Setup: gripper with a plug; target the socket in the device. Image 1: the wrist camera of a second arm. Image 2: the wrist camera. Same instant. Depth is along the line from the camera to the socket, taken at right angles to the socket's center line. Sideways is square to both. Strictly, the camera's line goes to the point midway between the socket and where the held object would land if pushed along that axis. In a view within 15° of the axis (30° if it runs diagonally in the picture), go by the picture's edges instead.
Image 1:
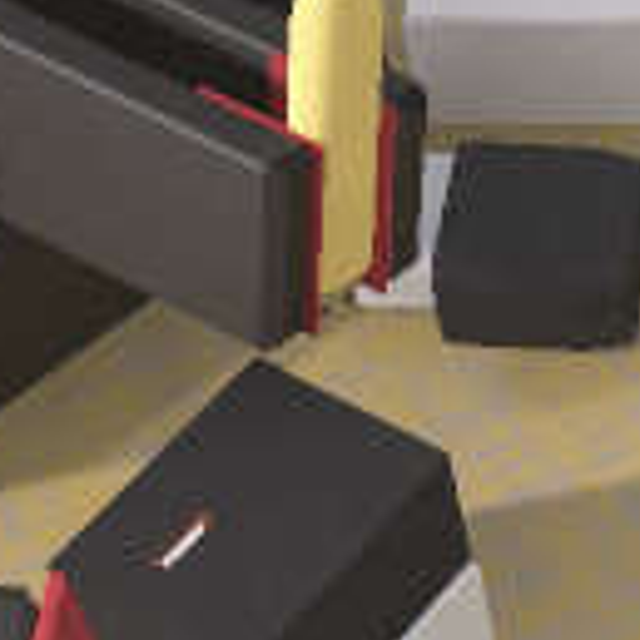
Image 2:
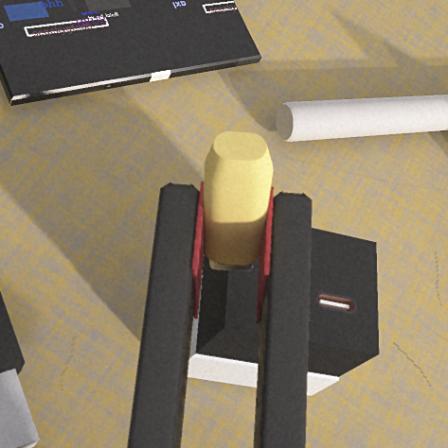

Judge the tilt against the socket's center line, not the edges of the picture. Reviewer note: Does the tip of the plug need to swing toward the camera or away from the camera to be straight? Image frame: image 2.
The tip needs to swing 12° toward the camera.

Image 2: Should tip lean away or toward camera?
toward

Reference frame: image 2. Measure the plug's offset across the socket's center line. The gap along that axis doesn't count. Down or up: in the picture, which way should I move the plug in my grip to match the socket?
down

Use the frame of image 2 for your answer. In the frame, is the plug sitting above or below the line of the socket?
Above

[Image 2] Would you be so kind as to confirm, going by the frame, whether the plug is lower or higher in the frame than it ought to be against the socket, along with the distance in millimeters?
Higher, 19.5 mm

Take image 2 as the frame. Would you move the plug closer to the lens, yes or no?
No

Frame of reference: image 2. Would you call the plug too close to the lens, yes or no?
Yes

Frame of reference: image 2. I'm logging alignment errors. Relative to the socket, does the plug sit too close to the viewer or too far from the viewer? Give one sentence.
It sits too close to the viewer.

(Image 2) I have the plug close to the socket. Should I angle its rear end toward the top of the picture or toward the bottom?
Bottom

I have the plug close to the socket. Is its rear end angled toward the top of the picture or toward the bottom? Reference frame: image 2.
Top

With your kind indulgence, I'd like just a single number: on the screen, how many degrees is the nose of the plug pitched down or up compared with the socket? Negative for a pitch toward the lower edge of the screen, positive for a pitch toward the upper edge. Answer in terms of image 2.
-13°
